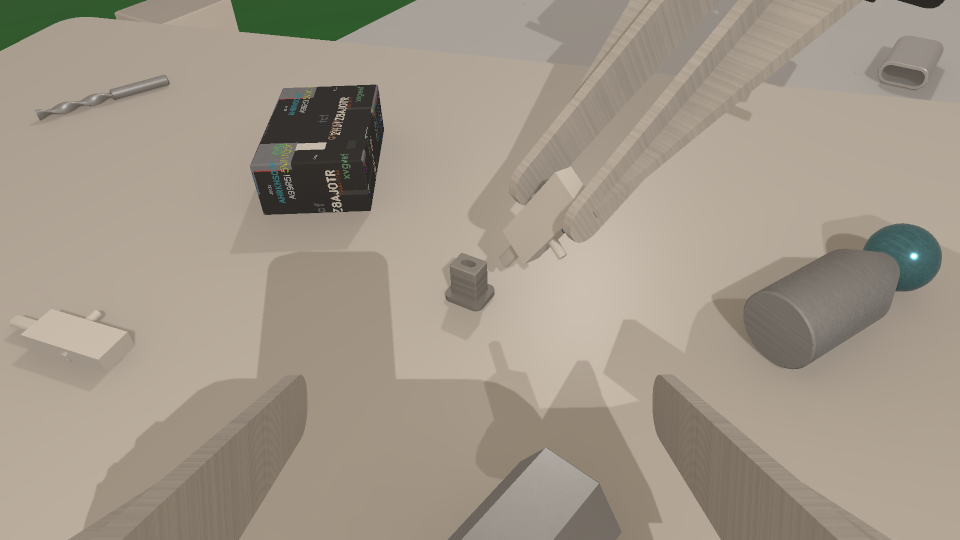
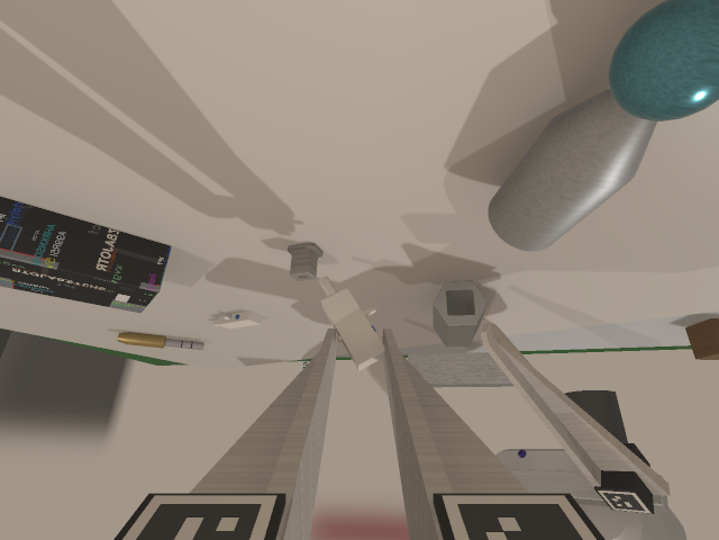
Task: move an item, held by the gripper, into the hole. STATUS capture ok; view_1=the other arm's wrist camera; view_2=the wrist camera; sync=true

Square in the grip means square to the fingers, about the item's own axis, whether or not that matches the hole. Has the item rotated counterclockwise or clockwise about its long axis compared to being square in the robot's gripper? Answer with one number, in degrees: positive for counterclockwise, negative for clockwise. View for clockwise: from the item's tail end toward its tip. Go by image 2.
3
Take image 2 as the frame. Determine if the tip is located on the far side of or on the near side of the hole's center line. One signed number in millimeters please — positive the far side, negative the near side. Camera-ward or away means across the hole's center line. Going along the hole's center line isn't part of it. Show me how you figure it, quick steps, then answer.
Image 2: tip at x=323, y=278, hole at x=302, y=277
Image 1: tip at x=503, y=261, hole at x=468, y=262
Let g be the gap along the axis, d the offset away from image 2's camera, and s the offset to the right in image 2
s ≈ 8.2 mm
In image 2 it looks -0.3 mm out along the axis: 0.92 g + 0.39 d - 0.01 s = -0.3
In image 1 it looks 10.3 mm across the axis (right is positive): -0.88 d + 0.47 s = 10.3
Solving: g = 2.9 mm, d = -7.3 mm
So: -7.3
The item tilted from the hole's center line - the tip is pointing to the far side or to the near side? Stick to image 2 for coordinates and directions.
Far side
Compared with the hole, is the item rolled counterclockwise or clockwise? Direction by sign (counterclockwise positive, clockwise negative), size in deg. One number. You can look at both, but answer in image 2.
-20
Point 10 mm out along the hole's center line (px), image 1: x=466, y=236
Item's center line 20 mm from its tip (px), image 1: x=537, y=227
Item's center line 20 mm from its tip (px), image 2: x=346, y=317
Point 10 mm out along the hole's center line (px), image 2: x=300, y=300
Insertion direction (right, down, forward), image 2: [0.03, -0.91, 0.41]
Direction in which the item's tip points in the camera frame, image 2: [-0.49, -0.71, 0.50]
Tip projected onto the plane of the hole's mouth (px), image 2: x=323, y=272
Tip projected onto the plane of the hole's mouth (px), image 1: x=503, y=269
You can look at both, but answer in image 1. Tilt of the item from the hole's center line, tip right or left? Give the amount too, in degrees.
26° left
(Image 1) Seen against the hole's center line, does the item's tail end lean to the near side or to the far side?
Near side
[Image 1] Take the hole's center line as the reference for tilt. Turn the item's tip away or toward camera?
toward
